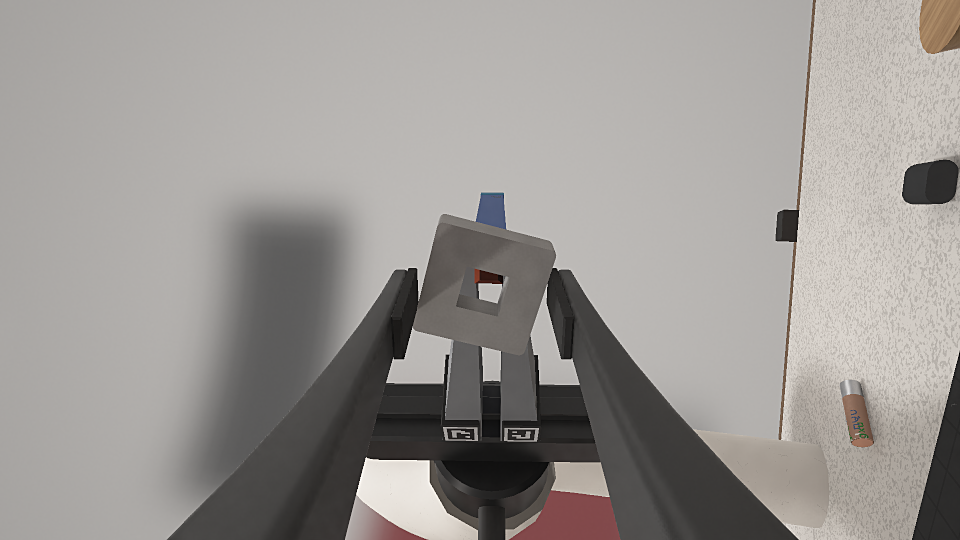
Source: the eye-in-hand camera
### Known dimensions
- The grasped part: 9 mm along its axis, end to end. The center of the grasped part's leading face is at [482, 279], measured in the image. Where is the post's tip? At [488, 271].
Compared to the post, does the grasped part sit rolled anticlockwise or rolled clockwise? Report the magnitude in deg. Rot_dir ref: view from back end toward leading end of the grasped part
Clockwise, 15°
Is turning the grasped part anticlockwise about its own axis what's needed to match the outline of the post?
Yes
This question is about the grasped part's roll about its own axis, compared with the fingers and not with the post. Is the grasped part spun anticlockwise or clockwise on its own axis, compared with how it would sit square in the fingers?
Clockwise
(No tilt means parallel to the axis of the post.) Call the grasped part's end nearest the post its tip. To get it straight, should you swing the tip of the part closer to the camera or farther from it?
farther
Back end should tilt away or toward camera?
toward
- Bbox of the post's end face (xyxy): [479, 262, 498, 280]
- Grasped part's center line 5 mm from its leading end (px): [482, 286]
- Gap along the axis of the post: 10 mm
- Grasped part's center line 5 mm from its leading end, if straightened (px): [482, 284]
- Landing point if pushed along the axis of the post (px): [483, 270]
